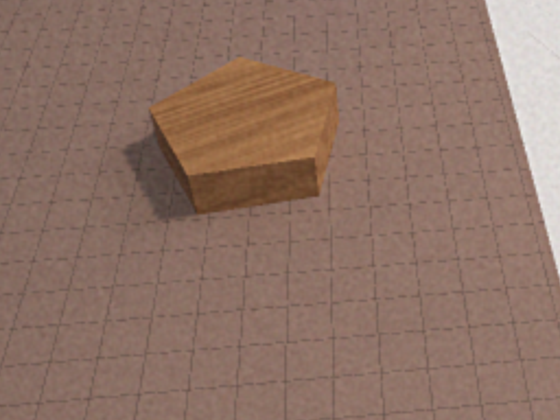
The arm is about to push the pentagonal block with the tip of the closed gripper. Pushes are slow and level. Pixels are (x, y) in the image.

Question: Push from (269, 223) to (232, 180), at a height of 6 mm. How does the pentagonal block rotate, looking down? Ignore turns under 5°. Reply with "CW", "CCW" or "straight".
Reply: CW
